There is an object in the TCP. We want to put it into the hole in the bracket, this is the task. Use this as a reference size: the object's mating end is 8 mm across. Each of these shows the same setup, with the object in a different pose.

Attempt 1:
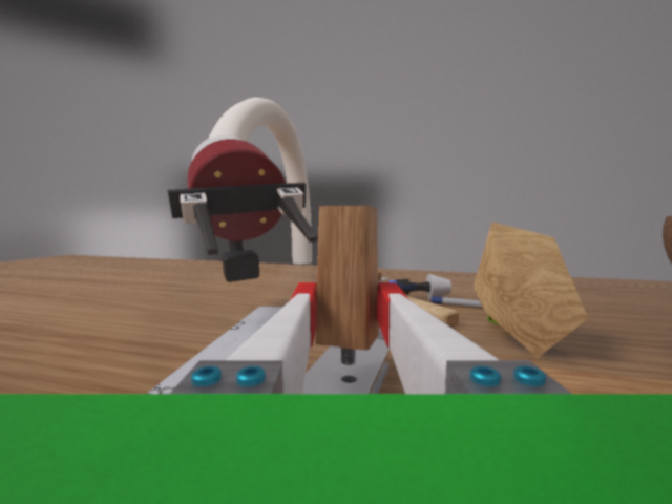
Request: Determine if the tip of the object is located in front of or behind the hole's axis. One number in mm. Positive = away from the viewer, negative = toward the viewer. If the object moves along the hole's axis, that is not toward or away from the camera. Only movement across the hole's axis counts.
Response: -4.3
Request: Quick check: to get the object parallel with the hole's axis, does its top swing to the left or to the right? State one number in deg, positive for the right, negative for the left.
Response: 0
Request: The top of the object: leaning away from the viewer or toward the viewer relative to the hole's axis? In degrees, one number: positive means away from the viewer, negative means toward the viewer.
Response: +2

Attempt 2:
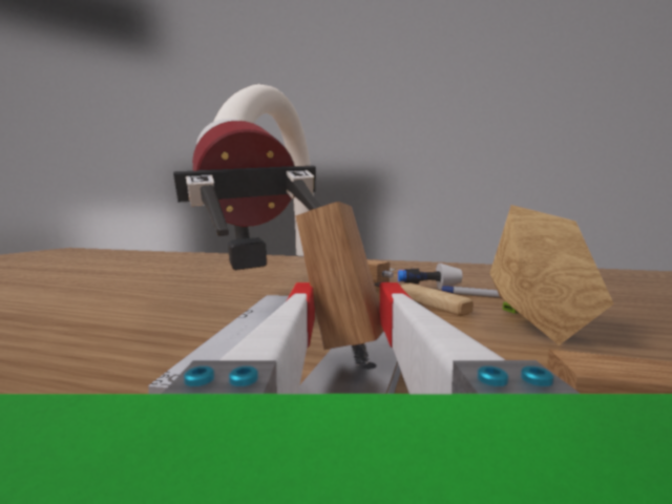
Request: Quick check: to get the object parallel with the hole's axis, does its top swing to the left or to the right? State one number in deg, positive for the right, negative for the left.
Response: +15
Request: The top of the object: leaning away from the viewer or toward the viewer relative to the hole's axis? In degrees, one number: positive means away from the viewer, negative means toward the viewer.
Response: +9

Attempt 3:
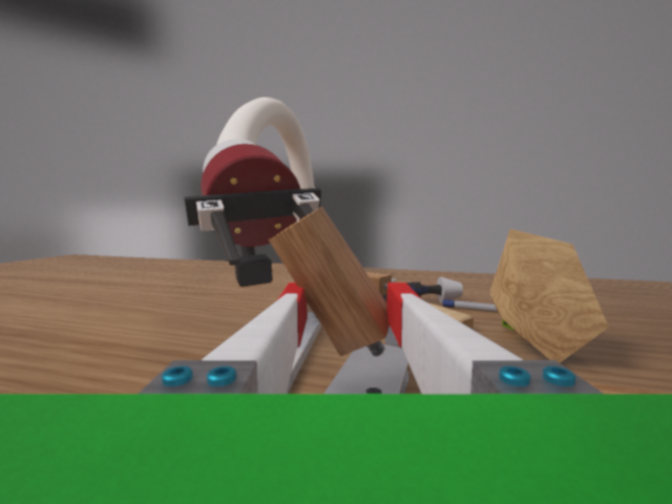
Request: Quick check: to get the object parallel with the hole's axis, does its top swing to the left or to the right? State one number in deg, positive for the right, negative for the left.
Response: +31
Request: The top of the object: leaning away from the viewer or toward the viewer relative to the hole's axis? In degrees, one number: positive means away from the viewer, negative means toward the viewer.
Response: -7

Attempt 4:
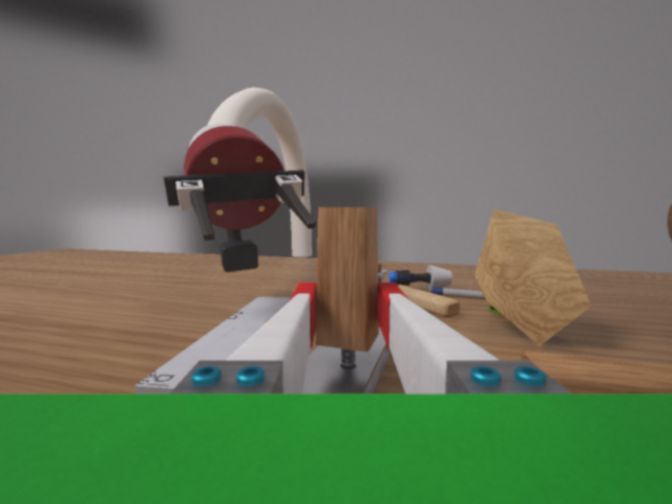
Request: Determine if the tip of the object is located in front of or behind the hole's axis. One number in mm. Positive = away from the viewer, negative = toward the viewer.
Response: 0.0
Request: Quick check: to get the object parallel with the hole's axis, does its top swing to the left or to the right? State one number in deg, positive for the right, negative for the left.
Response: 0
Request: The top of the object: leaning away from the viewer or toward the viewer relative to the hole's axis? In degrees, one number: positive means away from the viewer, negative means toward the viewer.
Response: 0

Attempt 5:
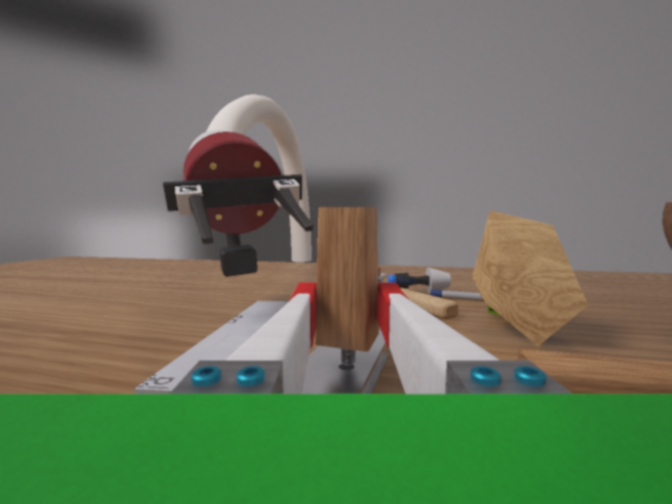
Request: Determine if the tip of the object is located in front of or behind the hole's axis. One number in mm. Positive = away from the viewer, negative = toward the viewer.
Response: -1.1
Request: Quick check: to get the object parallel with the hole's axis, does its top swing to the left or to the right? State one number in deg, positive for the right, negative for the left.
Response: -1
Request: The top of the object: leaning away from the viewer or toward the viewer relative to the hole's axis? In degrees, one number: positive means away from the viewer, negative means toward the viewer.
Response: -1

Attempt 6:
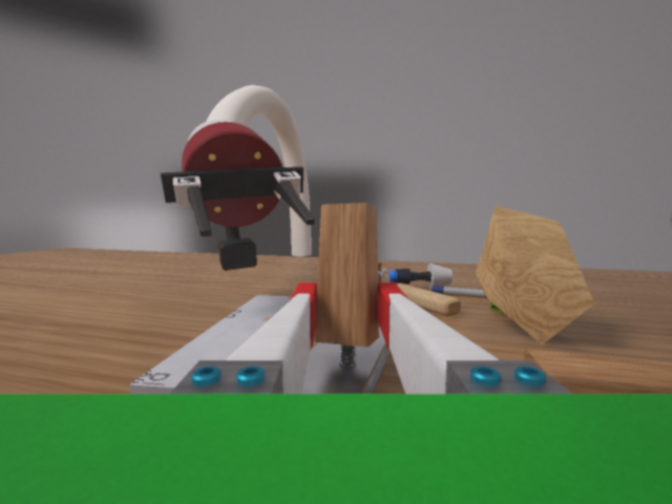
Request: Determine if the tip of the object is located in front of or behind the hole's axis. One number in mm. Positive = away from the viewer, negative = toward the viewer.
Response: -2.0
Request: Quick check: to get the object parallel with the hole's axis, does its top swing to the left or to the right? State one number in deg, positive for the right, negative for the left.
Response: -1
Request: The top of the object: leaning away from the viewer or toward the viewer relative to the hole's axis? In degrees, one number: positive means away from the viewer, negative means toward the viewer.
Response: +10

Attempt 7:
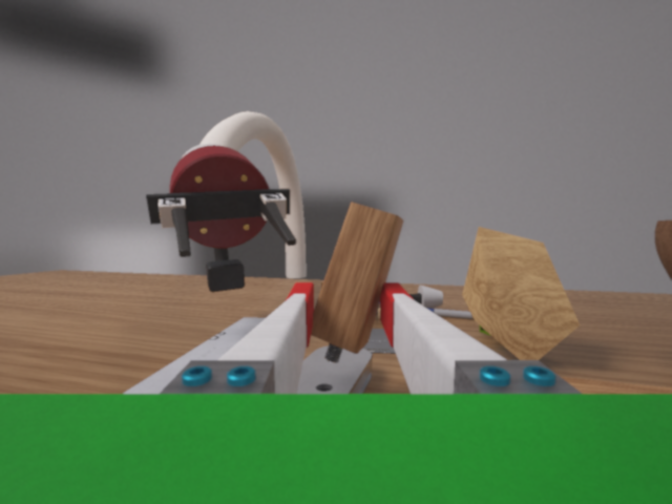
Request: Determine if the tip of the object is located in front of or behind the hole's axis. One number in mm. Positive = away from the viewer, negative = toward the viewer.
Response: +7.0
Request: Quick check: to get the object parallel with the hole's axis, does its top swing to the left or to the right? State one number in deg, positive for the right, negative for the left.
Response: -17
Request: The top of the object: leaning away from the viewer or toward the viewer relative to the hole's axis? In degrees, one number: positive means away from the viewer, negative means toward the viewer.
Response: -2

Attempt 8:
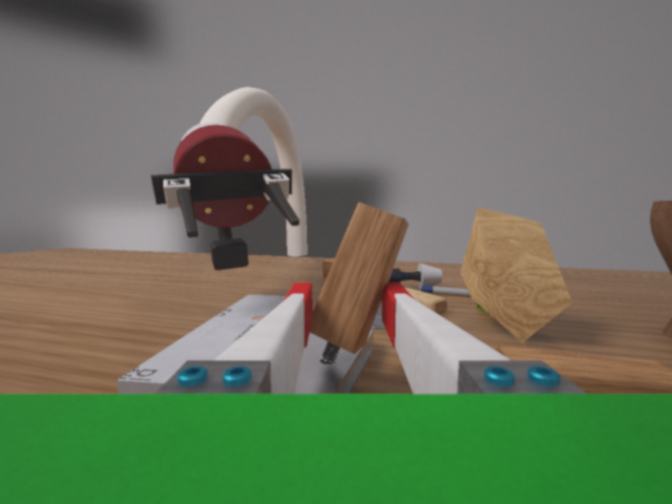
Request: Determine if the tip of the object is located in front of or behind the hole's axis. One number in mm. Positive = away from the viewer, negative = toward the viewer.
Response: -4.7
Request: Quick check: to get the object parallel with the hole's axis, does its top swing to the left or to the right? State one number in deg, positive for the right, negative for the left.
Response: -21
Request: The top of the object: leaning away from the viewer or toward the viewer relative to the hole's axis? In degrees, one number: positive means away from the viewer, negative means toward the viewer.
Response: +3
